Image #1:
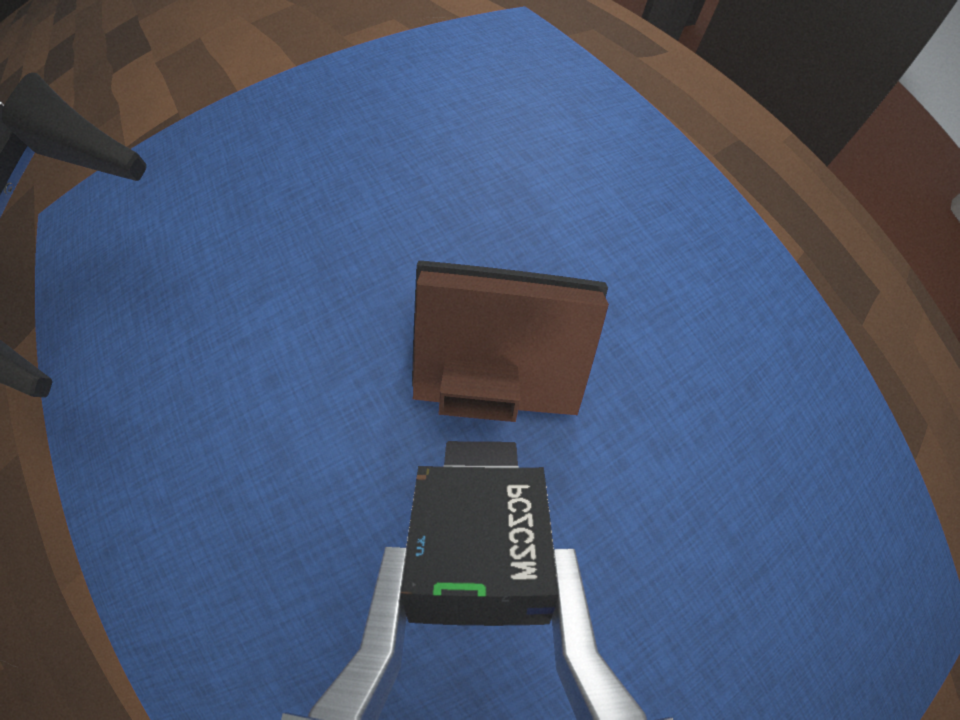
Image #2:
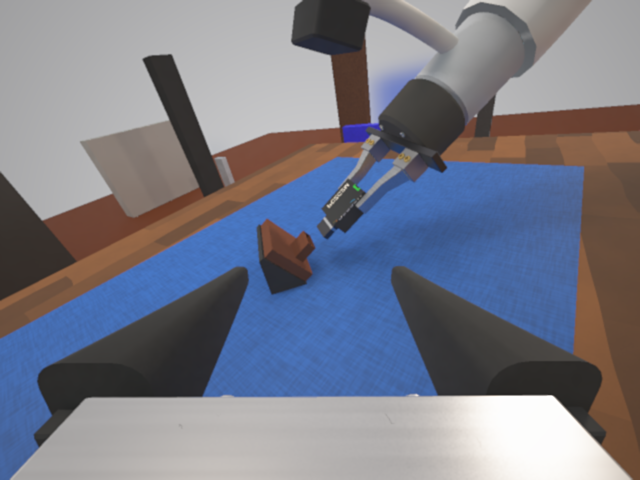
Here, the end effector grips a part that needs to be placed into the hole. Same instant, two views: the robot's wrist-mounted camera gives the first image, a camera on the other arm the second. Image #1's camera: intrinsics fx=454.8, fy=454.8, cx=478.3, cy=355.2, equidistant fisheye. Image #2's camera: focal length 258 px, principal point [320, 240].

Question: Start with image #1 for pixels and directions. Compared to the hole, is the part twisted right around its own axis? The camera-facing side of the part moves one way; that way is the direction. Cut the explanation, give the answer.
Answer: No

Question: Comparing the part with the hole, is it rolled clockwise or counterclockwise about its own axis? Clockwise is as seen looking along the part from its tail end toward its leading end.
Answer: Counterclockwise

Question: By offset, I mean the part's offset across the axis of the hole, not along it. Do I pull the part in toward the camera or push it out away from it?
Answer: Pull it in toward the camera, 7 mm.

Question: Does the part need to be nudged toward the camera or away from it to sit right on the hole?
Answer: Toward it

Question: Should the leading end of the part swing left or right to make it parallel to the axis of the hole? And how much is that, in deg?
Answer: Right, 1 degree

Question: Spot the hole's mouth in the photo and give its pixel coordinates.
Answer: [478, 407]

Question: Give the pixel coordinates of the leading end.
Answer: [481, 447]

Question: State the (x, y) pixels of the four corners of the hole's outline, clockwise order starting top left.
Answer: [444, 396], [515, 403], [512, 419], [443, 412]

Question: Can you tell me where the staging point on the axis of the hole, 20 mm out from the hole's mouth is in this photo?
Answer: [477, 449]

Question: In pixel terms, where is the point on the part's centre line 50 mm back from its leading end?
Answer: [479, 583]

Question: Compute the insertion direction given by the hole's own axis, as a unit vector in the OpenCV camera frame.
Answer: [0.03, -0.54, 0.84]

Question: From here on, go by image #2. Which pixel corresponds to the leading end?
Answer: [321, 233]

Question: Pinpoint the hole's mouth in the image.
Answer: [309, 238]

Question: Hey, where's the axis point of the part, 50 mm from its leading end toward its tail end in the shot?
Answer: [355, 195]

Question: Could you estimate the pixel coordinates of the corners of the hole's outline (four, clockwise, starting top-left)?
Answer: [304, 231], [309, 235], [314, 246], [309, 242]

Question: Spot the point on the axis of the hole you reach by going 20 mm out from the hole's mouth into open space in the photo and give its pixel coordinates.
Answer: [322, 224]

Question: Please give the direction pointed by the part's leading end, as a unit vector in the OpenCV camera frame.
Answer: [-0.66, 0.72, 0.21]

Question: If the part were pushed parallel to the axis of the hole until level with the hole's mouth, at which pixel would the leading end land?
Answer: [313, 241]

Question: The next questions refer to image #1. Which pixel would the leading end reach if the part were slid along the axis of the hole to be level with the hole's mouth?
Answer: [482, 423]

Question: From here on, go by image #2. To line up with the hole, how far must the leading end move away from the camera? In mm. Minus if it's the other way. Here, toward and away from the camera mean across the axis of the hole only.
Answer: -5

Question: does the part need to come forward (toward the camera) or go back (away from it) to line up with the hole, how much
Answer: forward, 5 mm
